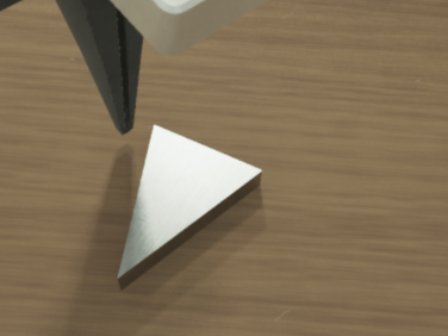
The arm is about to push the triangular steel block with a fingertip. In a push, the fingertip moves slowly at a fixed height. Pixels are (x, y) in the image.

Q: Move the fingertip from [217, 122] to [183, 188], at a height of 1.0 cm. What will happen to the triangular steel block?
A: It slides along with almost no turn.
